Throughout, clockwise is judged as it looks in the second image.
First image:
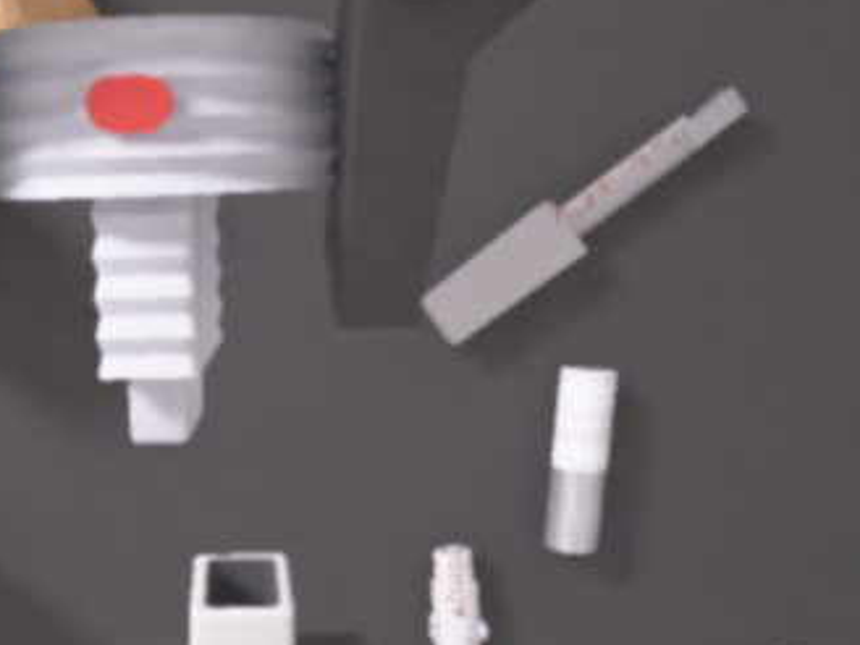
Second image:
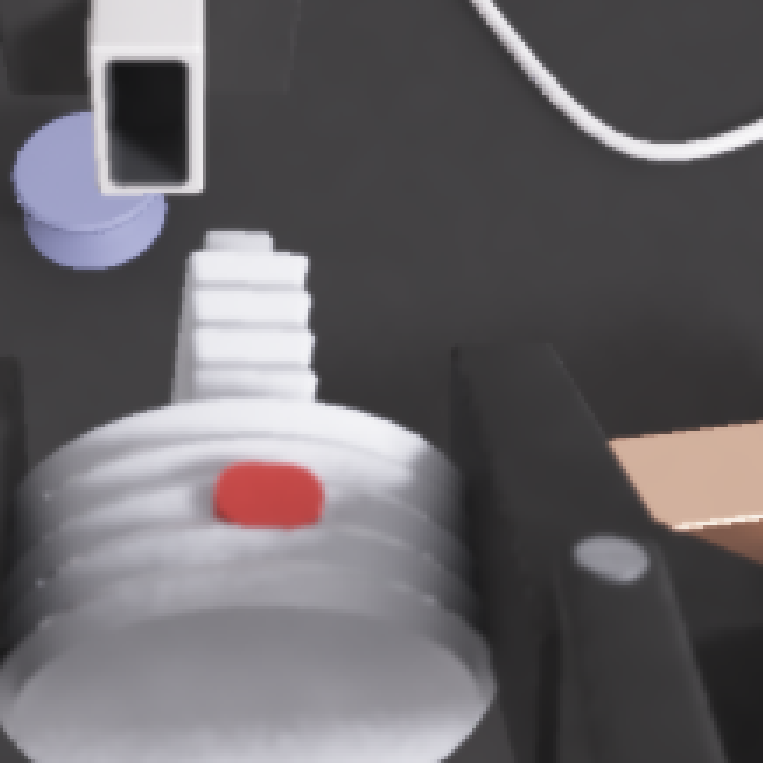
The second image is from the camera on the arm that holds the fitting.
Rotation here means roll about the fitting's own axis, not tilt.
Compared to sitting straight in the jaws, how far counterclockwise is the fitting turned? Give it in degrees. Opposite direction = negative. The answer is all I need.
-6
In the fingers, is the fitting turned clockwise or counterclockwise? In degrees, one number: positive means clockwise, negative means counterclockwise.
+6
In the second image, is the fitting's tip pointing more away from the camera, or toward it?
Away
